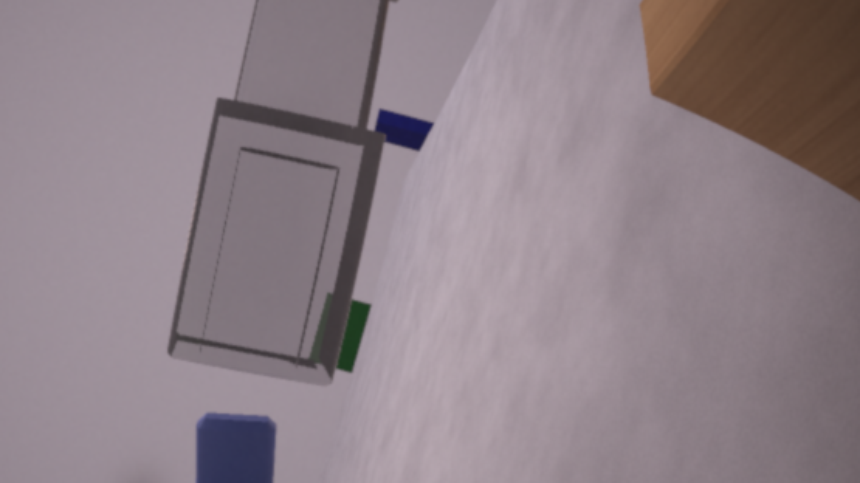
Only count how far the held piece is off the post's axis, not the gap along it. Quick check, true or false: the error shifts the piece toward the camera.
True
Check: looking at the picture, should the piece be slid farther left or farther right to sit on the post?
Farther left
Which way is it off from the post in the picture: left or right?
Right
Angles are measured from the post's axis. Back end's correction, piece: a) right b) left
b
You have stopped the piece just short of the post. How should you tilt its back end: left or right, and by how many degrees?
Left, 9.3°
